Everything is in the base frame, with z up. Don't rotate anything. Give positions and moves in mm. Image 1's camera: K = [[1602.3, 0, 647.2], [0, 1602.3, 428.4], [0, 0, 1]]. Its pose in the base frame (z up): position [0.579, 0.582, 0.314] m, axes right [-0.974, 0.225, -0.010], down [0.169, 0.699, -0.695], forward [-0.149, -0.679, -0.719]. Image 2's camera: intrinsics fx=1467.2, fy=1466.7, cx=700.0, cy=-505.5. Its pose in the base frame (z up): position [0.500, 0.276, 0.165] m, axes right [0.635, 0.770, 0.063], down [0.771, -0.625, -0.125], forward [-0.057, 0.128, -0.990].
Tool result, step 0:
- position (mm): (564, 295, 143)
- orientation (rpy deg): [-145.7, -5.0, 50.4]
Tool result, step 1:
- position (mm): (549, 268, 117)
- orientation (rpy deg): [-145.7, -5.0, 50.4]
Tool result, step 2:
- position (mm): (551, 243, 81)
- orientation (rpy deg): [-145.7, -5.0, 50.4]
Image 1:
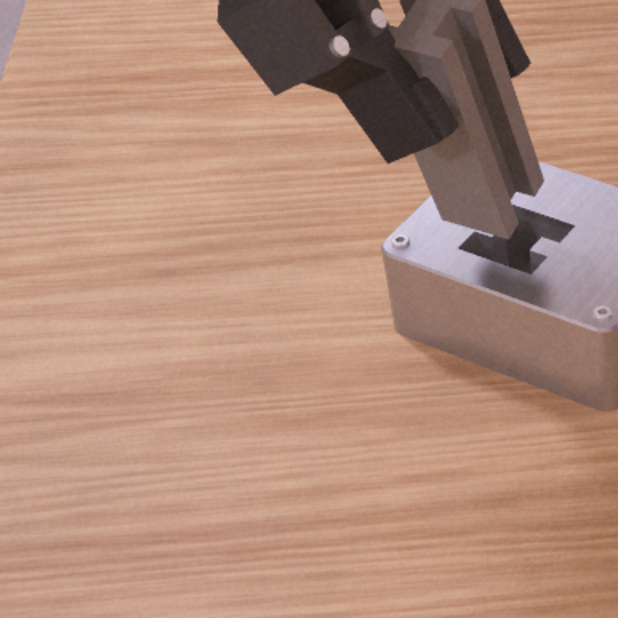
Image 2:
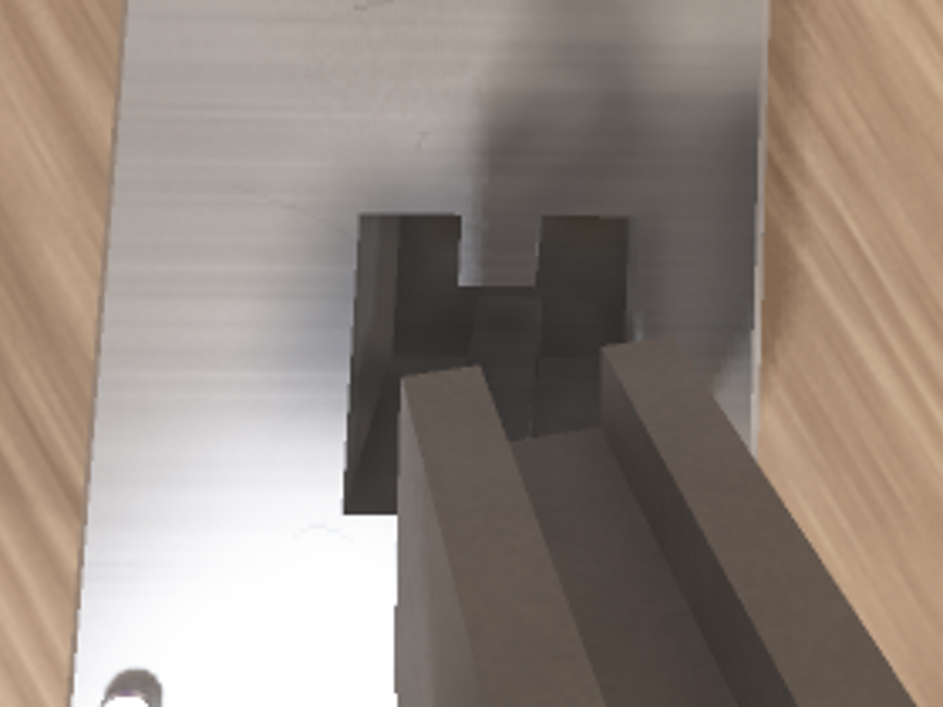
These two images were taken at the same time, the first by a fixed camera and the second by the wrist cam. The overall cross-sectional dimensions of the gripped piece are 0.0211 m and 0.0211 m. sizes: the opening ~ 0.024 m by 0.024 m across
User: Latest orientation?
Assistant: [-145.7, -5.0, 50.4]

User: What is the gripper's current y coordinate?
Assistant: 243 mm

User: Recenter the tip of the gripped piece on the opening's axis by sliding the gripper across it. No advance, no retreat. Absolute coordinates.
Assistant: (545, 242, 81)
